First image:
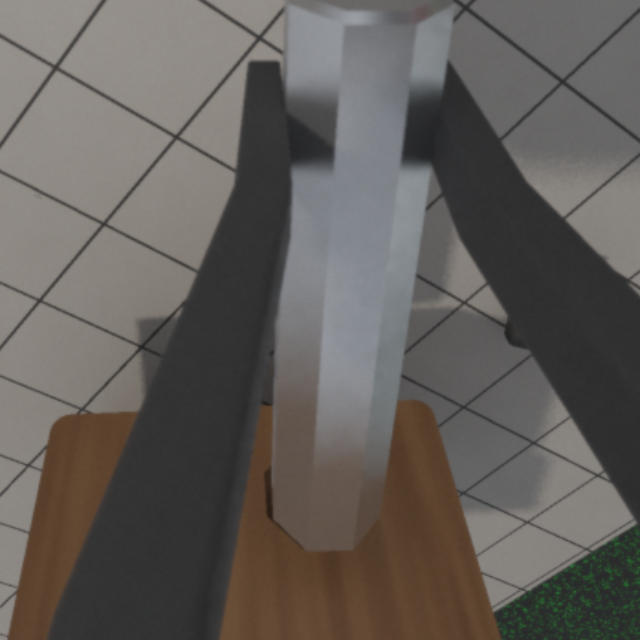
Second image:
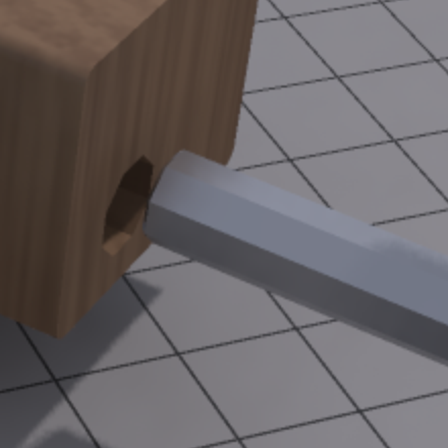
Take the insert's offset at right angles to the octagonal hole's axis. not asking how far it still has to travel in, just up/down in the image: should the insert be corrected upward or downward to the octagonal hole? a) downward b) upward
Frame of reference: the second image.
a
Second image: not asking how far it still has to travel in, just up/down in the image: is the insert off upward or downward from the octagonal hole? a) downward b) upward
b
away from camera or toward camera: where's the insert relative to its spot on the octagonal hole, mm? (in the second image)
toward camera, 4.1 mm
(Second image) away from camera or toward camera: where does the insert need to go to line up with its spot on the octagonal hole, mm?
away from camera, 4.1 mm
